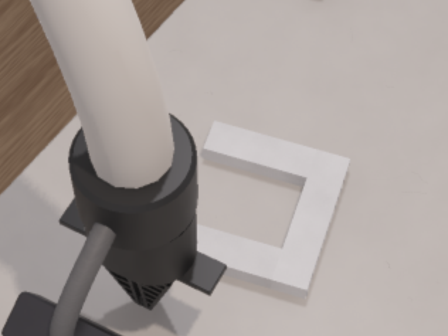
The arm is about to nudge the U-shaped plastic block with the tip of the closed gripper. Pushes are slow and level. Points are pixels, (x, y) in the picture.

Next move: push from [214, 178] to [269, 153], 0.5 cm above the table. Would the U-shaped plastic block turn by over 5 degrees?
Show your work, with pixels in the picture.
In the picture, it goes mostly right.
The center of mass is at [270, 210].
The push's line passes above the center of mass.
Pushing right, above the center of mass, turns it clockwise.
Answer: Yes
